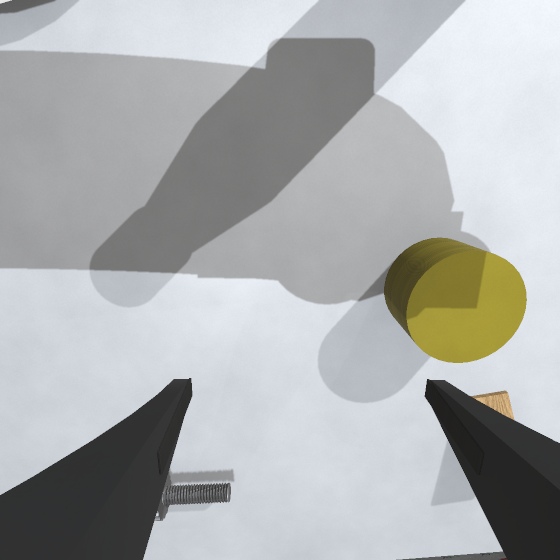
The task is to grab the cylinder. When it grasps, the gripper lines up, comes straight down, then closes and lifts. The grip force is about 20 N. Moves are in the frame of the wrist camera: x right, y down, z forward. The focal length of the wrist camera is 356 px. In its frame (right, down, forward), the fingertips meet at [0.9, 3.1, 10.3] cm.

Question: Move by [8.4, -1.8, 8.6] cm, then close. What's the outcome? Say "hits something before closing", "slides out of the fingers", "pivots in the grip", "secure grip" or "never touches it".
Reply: secure grip

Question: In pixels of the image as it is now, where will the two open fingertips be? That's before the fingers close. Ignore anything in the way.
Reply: [390, 304] and [517, 305]

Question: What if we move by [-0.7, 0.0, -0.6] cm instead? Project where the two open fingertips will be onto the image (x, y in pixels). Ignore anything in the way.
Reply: [159, 392] and [407, 393]

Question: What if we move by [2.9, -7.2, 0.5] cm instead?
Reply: [291, 144] and [514, 147]
